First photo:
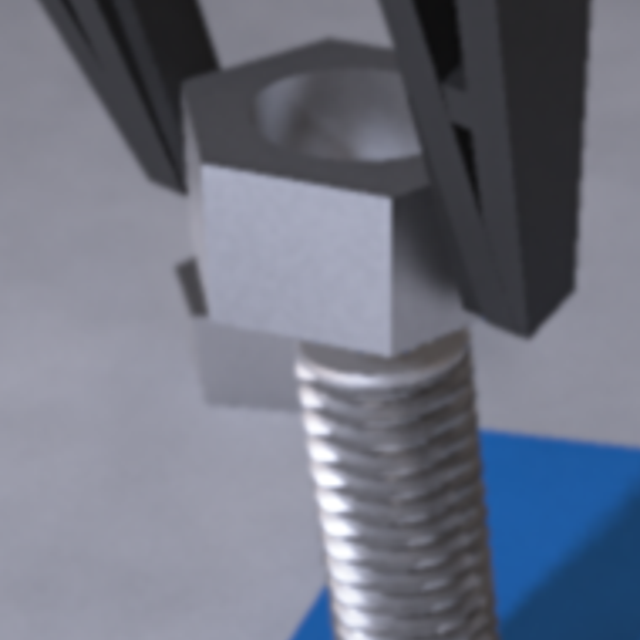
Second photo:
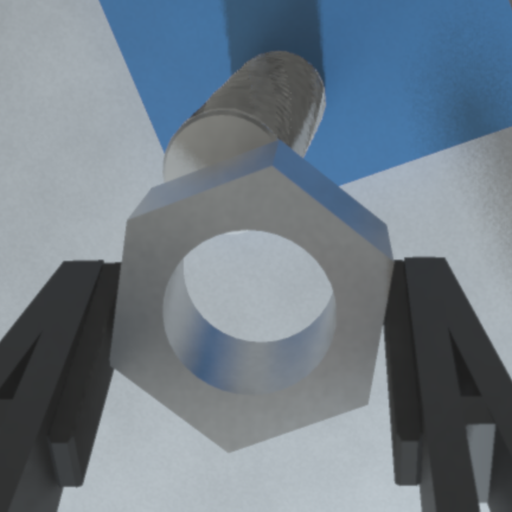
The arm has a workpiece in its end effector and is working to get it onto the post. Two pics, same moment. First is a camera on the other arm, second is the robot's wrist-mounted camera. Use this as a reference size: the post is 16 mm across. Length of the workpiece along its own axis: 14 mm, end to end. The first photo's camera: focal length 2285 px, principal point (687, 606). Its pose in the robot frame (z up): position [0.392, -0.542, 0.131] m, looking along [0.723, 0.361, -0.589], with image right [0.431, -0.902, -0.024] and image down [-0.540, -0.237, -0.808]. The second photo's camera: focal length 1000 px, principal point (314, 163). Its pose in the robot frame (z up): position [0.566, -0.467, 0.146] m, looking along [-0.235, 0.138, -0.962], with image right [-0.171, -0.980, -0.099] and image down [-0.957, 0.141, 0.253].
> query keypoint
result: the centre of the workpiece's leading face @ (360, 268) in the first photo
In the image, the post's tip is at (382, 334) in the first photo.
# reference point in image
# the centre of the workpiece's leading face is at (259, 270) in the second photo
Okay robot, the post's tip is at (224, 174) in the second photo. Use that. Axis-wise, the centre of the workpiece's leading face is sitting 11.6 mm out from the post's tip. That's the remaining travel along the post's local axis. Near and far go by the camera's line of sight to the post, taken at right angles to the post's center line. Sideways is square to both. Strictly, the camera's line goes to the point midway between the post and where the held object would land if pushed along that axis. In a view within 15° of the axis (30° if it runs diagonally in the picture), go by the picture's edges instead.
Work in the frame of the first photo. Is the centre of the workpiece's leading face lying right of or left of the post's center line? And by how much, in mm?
left, 1.2 mm
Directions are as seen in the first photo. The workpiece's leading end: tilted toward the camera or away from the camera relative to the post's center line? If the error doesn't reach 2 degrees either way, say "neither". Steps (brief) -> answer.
If it were straight, the workpiece would be seen about 63° from end-on
It's seen about 62° from end-on
Its back end leans 63 - 62 = 1° toward the camera, so its leading end points away from the camera
Answer: neither
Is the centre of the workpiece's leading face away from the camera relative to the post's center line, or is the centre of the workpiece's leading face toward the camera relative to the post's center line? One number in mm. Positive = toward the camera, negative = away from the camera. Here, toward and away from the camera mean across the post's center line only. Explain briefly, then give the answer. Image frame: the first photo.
The first photo: leading end at (360, 268), post at (382, 334)
The second photo: leading end at (259, 270), post at (224, 174)
Let g be the gap along the axis, d the offset away from the first photo's camera, and s the offset to the right in the first photo
s ≈ -1.2 mm
In the first photo it looks 5.5 mm out along the axis: 0.88 g + 0.48 d = 5.5
In the second photo it looks 9.1 mm across the axis (right is positive): -0.98 d + 0.17 s = 9.1
Solving: g = 11.4 mm, d = -9.5 mm
Answer: +9.5
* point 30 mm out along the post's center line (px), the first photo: (343, 6)
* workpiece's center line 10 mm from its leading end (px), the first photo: (358, 155)
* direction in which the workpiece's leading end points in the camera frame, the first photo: [-0.07, 0.80, 0.59]
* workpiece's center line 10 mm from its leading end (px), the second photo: (252, 301)
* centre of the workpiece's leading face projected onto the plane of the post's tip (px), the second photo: (274, 236)
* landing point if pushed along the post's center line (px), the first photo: (375, 390)
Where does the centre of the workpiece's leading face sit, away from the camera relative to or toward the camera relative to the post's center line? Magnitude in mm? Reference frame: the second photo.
away, 3.8 mm
